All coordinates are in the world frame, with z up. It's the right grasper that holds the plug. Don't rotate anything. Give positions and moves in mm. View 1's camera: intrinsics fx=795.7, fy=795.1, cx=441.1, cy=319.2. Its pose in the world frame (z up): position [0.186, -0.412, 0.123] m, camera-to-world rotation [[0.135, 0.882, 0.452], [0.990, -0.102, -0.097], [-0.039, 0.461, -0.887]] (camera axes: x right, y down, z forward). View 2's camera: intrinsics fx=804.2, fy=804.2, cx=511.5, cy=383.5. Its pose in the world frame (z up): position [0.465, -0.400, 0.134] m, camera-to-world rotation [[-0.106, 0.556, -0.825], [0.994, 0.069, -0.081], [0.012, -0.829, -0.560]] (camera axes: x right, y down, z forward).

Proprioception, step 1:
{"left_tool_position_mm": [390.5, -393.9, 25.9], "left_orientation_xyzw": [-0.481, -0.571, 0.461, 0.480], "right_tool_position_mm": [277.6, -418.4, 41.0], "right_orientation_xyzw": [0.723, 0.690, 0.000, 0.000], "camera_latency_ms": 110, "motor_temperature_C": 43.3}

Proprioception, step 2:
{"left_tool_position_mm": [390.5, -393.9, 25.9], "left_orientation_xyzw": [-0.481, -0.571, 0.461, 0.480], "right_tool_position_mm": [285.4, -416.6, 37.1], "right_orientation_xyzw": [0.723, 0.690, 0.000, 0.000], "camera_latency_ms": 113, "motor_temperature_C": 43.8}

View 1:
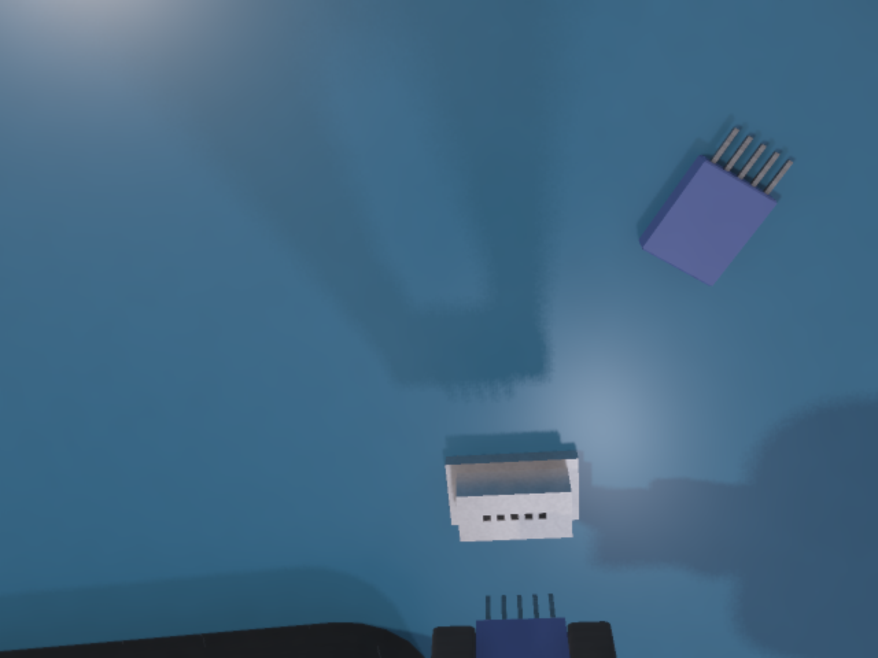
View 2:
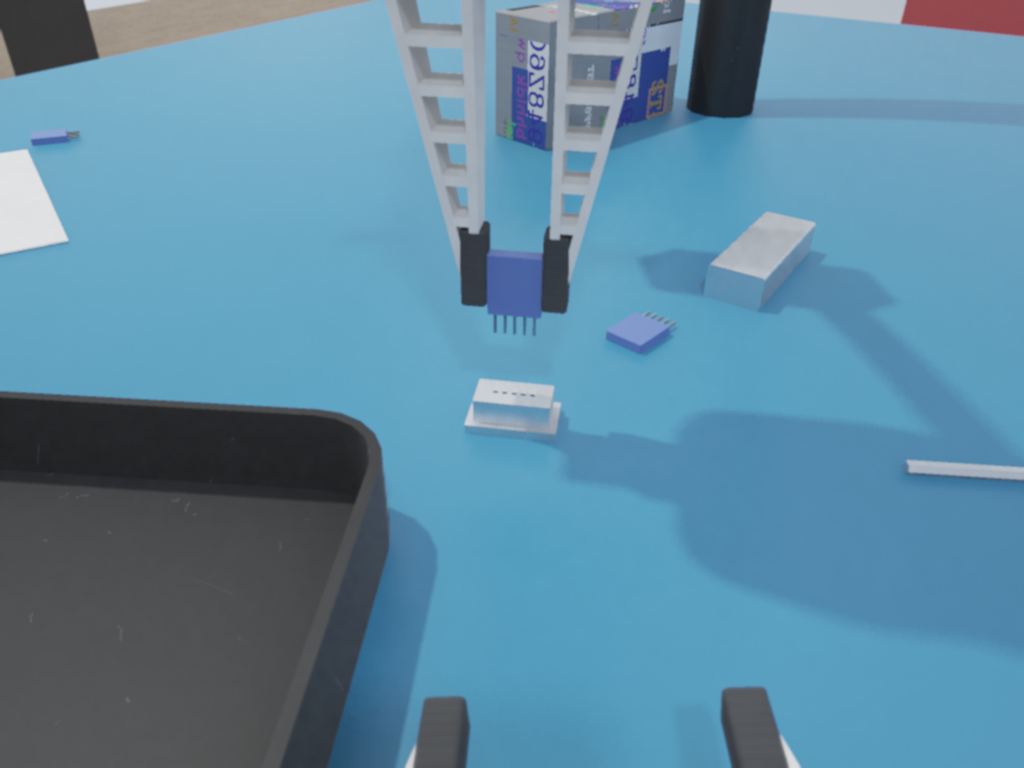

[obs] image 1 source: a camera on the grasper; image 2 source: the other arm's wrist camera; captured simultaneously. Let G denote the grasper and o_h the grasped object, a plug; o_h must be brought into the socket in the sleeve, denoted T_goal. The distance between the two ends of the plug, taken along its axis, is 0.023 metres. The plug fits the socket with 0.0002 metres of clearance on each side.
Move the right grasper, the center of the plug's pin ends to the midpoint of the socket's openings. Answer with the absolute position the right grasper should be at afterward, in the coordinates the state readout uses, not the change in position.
[285.3, -416.5, 18.3]
